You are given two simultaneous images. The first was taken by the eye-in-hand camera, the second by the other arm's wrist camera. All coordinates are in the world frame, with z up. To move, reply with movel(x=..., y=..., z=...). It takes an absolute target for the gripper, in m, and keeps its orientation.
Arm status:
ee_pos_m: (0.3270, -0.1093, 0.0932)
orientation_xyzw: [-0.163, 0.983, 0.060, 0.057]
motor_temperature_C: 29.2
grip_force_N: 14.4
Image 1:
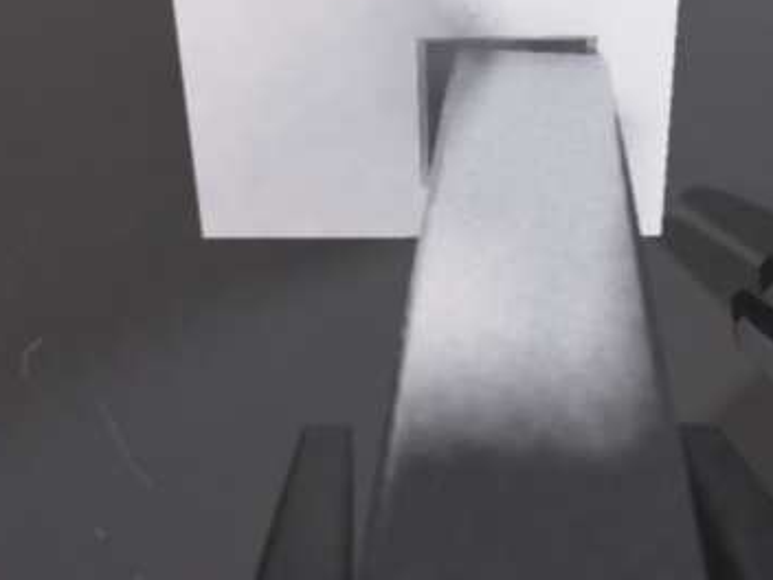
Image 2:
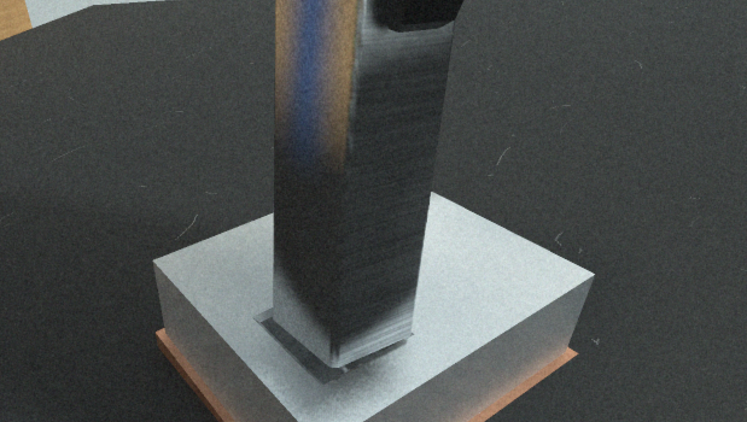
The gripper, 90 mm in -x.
movel(x=0.2370, y=-0.1093, z=0.0932)
